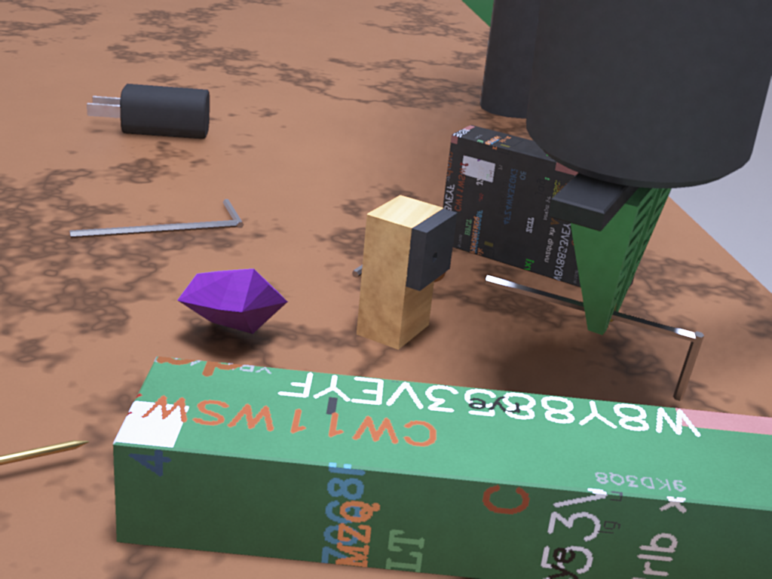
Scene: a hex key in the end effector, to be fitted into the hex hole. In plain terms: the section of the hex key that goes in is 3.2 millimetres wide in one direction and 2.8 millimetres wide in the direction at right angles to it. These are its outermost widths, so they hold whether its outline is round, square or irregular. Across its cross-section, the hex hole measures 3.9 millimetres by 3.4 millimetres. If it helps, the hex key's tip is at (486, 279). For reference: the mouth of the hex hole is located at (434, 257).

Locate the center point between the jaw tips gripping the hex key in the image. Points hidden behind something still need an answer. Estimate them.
(602, 323)

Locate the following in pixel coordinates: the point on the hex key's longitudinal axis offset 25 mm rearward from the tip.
(560, 300)

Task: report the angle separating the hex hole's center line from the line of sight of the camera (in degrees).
68

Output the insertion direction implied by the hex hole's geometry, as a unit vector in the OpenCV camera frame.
[-0.86, -0.29, 0.41]

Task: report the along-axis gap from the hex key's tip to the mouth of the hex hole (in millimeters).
18.8

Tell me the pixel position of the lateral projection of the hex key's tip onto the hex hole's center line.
(485, 273)

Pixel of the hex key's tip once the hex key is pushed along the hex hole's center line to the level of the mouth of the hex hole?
(435, 263)

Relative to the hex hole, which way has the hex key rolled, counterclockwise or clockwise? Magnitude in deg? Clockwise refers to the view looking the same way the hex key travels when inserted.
Can't tell exactly from this view: somewhere between 24° clockwise and 24° counterclockwise. I'd look again from closer, or from another side.

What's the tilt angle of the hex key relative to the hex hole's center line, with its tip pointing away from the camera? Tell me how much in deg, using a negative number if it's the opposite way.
-11

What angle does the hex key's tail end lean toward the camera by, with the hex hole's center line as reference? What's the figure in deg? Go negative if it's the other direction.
-11

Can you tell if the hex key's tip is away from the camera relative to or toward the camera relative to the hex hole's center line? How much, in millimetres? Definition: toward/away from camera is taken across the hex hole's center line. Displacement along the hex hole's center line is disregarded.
2.6 mm away
